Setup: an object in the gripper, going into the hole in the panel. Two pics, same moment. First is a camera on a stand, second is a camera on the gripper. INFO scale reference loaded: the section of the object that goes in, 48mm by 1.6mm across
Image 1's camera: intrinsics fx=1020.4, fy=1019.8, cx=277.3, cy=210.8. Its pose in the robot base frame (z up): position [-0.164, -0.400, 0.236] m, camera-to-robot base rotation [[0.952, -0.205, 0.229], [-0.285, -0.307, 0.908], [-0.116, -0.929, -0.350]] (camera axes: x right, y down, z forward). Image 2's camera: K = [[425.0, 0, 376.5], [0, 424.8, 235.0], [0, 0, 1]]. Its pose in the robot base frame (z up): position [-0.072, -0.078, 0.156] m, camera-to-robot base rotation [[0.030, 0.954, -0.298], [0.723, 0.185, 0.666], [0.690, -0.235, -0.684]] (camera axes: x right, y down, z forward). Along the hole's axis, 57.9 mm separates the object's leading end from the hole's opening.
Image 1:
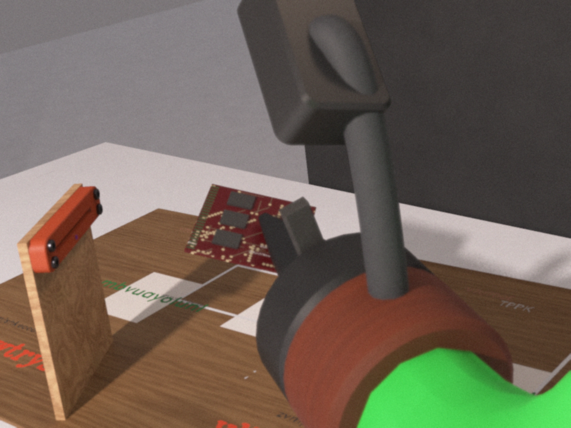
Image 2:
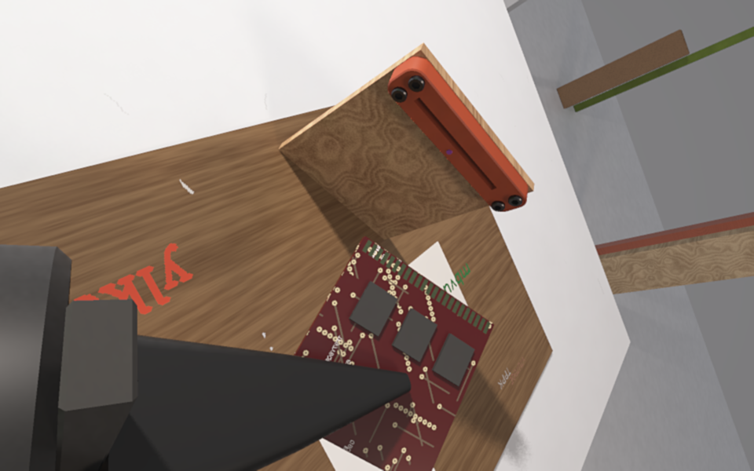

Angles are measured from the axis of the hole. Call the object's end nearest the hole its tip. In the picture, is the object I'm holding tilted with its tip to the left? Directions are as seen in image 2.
No
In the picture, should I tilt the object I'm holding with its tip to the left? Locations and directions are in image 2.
Yes
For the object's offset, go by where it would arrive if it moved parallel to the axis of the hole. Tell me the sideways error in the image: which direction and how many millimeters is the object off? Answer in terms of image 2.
Right, 2 mm
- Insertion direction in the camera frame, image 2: [0.28, -0.79, 0.55]
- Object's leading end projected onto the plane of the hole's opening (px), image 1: (73, 223)
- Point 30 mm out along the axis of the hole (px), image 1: (138, 225)
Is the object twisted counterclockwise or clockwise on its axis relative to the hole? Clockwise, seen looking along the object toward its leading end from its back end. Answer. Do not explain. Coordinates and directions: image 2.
Counterclockwise
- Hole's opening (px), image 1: (74, 228)
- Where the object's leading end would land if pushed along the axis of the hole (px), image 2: (464, 146)
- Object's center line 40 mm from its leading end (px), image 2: (364, 415)
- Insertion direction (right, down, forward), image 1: [-0.98, 0.06, 0.17]
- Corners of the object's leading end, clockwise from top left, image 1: (211, 184), (211, 186), (184, 251), (184, 248)
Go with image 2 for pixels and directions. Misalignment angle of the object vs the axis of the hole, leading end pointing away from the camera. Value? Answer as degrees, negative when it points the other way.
-12
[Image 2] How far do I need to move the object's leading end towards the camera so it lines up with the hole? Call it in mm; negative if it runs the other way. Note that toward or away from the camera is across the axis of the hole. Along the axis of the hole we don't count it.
-1
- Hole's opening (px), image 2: (458, 147)
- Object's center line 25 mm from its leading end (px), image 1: (253, 228)
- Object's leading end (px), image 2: (431, 282)
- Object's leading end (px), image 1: (198, 216)
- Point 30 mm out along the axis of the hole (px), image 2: (442, 209)
